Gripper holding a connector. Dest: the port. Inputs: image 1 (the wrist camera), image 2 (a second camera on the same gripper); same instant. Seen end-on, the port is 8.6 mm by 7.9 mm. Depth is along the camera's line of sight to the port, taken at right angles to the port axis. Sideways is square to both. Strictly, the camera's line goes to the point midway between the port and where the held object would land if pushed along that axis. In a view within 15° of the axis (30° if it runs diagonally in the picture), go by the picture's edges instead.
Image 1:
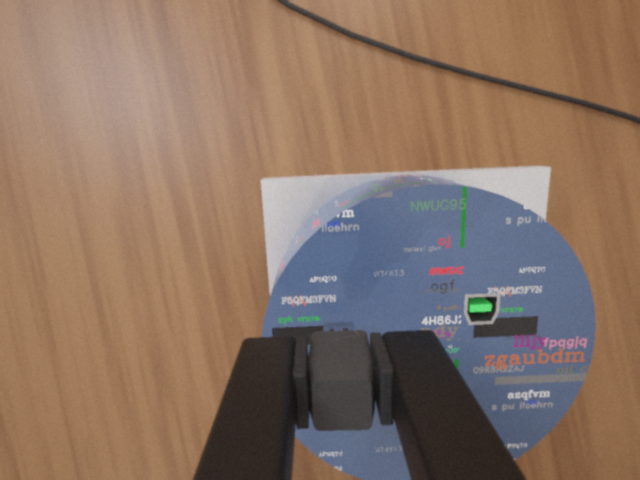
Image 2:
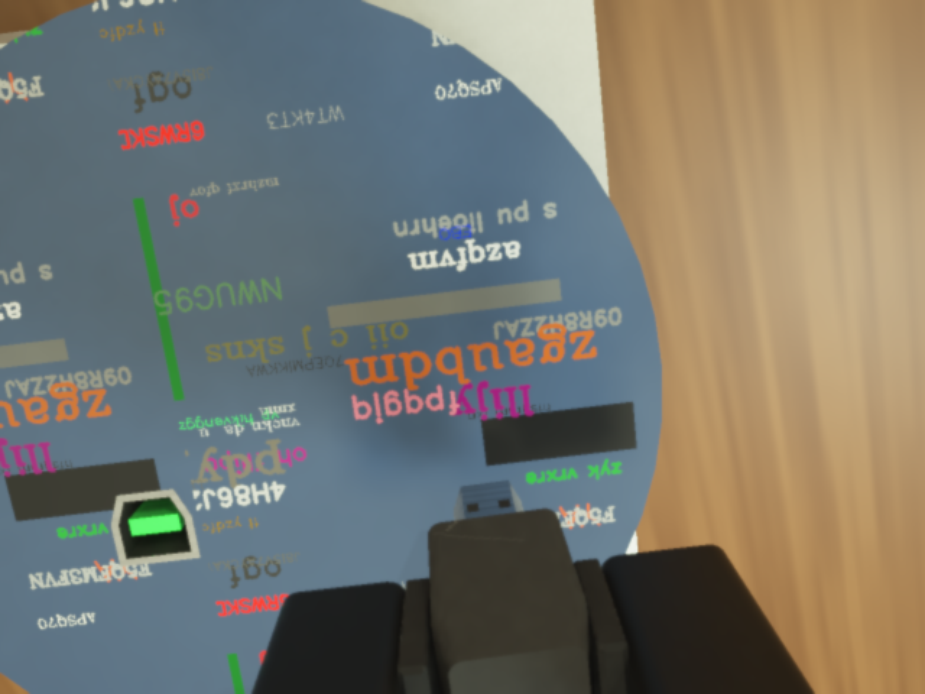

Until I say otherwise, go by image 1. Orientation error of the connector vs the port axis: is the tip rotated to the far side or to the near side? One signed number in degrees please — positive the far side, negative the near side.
5.1

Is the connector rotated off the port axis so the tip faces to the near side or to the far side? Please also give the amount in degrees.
5.1 degrees to the far side

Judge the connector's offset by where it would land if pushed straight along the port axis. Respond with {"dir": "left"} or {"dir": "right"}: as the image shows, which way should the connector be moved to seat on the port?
{"dir": "right"}

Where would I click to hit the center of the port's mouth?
(481, 309)

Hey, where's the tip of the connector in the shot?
(338, 334)

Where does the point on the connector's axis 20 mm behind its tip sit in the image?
(340, 370)

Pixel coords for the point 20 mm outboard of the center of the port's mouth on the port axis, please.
(515, 343)

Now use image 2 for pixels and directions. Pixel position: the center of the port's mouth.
(152, 527)

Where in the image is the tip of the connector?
(487, 510)

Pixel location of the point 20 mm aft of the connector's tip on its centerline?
(505, 610)

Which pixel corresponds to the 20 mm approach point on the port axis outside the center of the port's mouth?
(92, 609)

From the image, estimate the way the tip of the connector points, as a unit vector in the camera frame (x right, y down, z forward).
[-0.06, -0.31, 0.95]

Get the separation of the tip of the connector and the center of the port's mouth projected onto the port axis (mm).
9.2

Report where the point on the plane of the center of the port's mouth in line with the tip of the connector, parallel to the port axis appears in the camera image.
(484, 480)

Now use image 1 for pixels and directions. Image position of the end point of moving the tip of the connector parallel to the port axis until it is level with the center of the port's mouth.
(336, 319)

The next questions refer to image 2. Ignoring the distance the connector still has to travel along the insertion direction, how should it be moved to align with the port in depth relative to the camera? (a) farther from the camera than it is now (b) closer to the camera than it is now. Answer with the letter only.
a

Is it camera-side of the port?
Yes.

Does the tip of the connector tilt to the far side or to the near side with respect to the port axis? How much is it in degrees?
3.0 degrees to the near side
